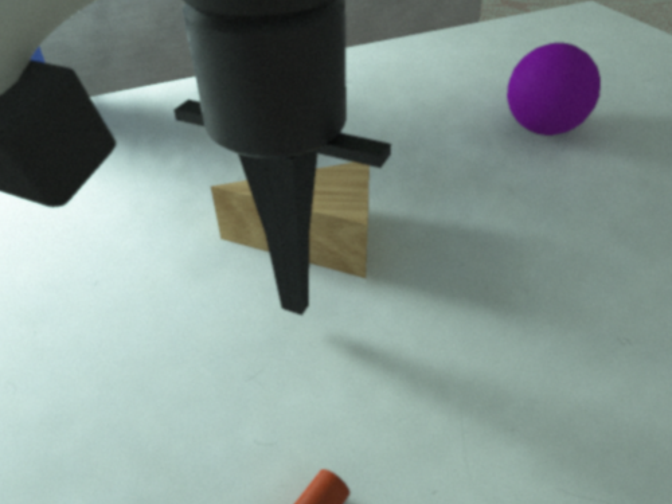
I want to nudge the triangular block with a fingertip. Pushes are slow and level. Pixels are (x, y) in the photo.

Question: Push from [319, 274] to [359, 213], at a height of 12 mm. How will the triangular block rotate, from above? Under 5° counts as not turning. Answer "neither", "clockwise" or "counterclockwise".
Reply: counterclockwise
